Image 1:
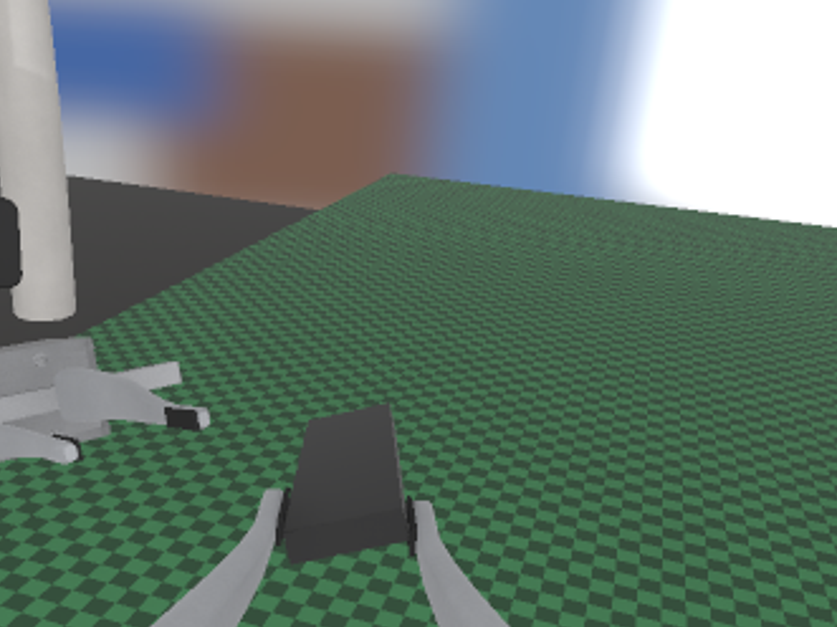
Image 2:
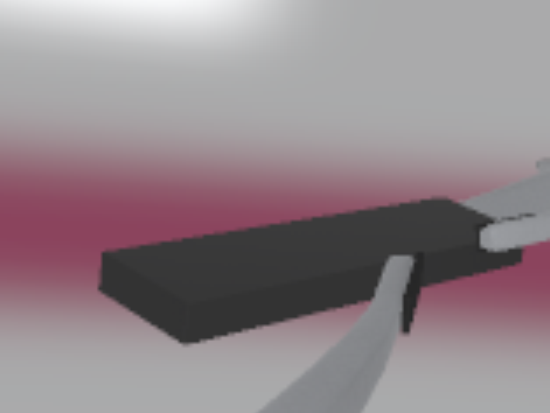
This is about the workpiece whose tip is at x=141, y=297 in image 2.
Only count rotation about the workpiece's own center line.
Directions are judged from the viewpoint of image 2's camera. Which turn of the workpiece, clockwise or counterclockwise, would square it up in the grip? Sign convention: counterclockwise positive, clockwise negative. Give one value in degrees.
+17.3
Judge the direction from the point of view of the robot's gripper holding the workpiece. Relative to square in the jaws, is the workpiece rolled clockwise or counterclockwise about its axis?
Counterclockwise
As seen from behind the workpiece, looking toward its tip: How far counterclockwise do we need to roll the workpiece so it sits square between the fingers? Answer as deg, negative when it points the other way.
-17.3
